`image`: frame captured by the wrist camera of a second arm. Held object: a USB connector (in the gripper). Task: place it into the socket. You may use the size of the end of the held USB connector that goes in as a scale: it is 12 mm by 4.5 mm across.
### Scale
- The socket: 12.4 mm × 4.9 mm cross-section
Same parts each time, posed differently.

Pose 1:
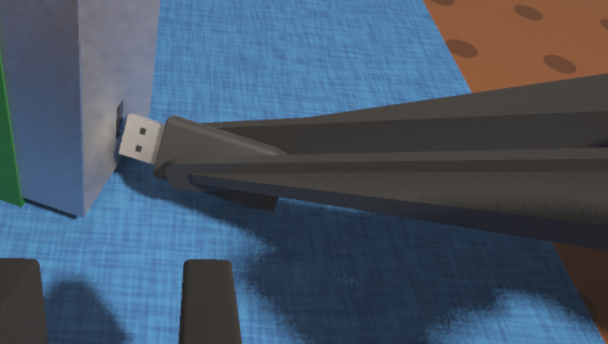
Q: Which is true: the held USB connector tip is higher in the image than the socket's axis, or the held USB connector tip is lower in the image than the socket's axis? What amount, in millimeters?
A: lower, 3.1 mm
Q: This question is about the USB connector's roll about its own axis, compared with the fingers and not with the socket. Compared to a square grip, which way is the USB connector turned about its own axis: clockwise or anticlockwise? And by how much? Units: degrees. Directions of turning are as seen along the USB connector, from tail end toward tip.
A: clockwise, 29 degrees
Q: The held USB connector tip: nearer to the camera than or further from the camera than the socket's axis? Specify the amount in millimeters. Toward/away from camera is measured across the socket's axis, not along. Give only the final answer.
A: further, 2.4 mm
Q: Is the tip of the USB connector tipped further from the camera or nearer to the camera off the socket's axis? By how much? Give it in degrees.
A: 0 degrees
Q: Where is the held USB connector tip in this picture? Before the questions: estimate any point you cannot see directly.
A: (125, 133)
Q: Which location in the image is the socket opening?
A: (119, 120)
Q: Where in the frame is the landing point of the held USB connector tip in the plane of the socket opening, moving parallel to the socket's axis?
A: (118, 131)
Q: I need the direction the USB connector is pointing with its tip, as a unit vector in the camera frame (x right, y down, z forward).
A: [-0.94, -0.32, 0.10]

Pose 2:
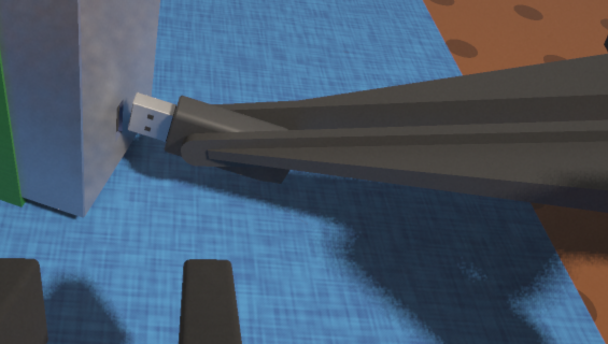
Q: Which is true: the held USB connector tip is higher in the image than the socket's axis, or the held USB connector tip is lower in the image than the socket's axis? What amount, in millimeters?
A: higher, 3.6 mm
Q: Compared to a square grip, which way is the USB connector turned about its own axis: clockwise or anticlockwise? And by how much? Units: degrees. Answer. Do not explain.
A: anticlockwise, 10 degrees
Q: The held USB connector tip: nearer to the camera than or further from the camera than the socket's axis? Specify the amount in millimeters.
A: nearer, 0.7 mm
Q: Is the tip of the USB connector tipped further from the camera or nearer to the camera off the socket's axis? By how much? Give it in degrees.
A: nearer, 11 degrees
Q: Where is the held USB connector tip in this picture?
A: (132, 111)
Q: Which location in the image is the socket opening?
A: (119, 120)
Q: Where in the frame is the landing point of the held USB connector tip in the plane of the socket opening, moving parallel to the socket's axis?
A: (122, 108)
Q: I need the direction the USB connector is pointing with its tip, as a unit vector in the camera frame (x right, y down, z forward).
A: [-0.96, -0.28, -0.09]

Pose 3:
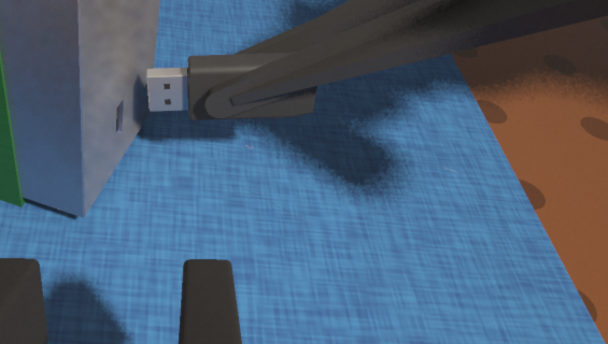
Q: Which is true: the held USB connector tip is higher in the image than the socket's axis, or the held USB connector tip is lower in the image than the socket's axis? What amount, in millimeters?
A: higher, 10.8 mm
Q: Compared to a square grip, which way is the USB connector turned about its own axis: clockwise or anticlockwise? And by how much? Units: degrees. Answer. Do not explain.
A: 0 degrees
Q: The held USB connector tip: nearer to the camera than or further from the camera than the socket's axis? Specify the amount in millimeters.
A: further, 4.7 mm
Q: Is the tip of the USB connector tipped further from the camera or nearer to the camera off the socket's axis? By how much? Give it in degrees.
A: nearer, 11 degrees
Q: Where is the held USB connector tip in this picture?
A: (148, 90)
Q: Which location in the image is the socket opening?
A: (119, 120)
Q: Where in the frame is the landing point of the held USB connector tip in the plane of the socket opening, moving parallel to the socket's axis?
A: (133, 85)
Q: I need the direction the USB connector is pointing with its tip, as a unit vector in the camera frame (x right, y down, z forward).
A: [-1.00, 0.03, 0.00]

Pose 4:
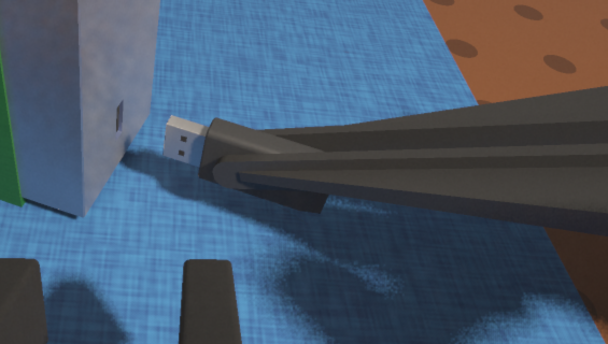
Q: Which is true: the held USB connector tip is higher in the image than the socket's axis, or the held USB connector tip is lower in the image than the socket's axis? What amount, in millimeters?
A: 0.0 mm
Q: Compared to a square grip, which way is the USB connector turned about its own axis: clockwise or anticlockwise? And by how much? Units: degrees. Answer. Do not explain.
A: 0 degrees
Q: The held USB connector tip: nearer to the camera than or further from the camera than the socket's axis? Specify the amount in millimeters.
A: 0.0 mm
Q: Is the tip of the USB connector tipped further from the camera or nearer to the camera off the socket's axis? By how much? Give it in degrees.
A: 0 degrees
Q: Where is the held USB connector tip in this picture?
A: (166, 135)
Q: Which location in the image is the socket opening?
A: (119, 120)
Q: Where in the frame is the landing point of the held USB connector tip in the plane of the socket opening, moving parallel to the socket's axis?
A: (119, 120)
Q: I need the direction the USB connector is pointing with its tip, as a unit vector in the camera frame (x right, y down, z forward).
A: [-0.94, -0.32, 0.10]

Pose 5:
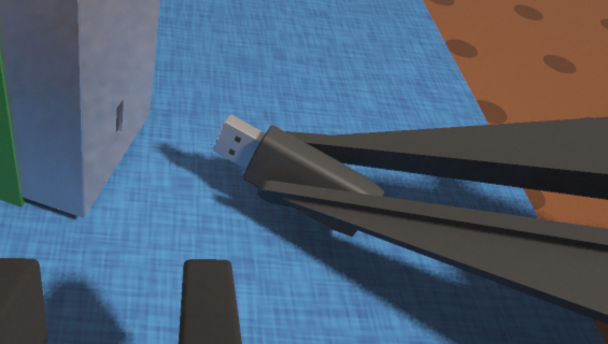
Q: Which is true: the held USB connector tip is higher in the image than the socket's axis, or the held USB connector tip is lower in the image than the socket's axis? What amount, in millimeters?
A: higher, 5.6 mm
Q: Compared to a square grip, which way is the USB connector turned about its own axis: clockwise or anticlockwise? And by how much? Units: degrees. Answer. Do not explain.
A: clockwise, 26 degrees
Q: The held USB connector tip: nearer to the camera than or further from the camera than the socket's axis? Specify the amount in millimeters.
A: further, 6.4 mm
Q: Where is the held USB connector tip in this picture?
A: (221, 132)
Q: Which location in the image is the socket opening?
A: (119, 120)
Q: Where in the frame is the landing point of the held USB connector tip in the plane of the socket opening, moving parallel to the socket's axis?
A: (130, 103)
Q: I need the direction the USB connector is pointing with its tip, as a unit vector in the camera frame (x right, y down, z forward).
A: [-0.86, -0.50, 0.07]

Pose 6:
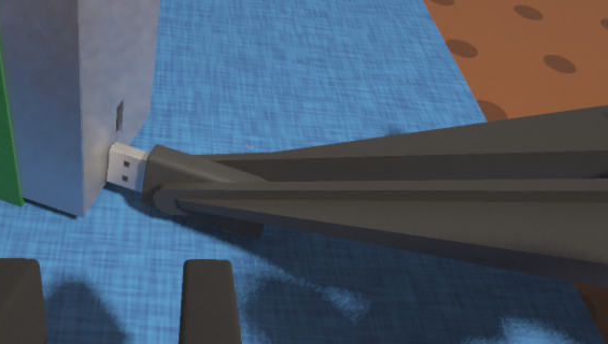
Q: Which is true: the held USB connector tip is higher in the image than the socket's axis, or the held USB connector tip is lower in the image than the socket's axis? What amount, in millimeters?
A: lower, 12.3 mm
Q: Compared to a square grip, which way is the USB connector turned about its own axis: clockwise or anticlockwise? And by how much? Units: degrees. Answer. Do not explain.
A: clockwise, 7 degrees
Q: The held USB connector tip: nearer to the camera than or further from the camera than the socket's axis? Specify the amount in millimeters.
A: further, 1.1 mm
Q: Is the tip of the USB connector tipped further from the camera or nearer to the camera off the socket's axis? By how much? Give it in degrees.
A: 0 degrees
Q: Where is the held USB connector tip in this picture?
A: (110, 161)
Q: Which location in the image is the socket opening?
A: (119, 120)
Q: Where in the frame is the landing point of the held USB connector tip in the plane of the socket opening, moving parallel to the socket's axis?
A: (108, 161)
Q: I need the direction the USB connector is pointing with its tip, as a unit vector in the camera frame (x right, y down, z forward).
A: [-0.94, -0.32, 0.10]

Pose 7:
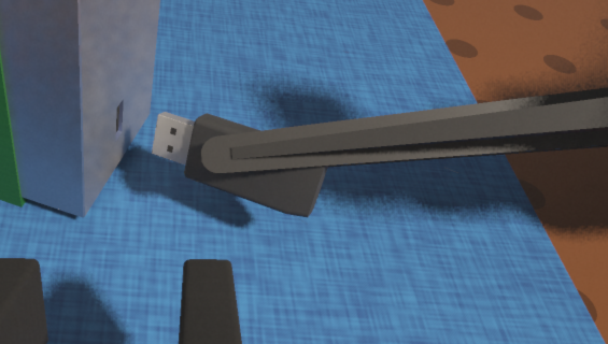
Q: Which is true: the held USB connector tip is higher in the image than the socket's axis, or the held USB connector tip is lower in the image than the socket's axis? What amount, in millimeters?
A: higher, 0.1 mm
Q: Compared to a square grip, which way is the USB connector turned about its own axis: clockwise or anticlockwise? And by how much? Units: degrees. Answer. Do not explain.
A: anticlockwise, 21 degrees
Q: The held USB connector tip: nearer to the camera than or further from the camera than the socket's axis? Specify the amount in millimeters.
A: 0.0 mm
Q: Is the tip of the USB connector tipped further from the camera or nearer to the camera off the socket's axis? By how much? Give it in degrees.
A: further, 11 degrees
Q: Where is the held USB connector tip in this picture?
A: (157, 132)
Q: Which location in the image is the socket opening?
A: (119, 120)
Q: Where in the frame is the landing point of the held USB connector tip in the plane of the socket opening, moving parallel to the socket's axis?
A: (119, 120)
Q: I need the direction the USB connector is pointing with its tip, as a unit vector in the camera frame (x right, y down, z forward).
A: [-0.89, -0.36, 0.28]

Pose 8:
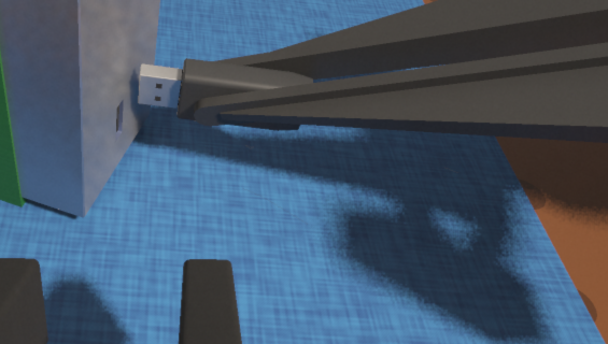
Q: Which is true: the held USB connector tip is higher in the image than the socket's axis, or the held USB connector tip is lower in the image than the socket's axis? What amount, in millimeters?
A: higher, 11.6 mm
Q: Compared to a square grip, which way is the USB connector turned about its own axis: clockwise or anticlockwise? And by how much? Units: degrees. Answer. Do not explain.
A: clockwise, 5 degrees
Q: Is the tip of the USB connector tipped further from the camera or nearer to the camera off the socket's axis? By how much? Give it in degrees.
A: nearer, 13 degrees
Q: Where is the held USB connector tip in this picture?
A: (139, 84)
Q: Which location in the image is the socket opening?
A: (119, 120)
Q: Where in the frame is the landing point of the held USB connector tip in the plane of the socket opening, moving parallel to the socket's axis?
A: (131, 81)
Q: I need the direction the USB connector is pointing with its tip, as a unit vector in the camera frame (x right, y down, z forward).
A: [-0.99, -0.10, -0.07]
